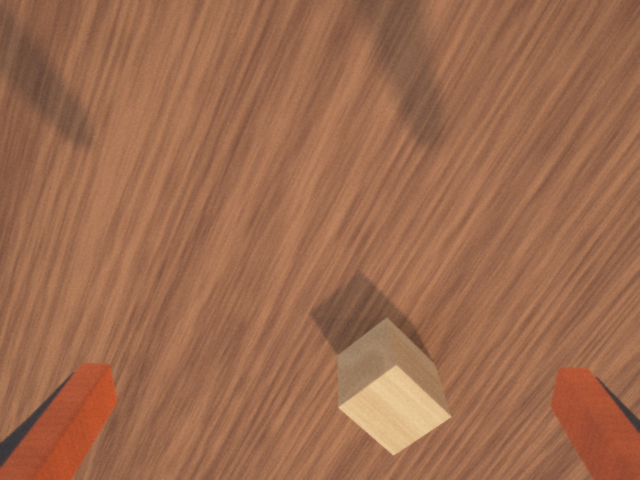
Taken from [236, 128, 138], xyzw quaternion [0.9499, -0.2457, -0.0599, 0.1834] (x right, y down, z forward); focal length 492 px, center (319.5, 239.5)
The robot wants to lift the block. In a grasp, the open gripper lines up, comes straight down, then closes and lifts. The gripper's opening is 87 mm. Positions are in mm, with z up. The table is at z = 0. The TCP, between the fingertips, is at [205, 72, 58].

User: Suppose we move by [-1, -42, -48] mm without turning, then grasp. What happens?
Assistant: It's held firmly, and lifts cleanly.

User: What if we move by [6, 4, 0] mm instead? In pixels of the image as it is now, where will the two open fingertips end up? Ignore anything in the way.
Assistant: [128, 356] and [579, 359]

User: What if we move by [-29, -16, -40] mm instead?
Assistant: [128, 372] and [420, 375]
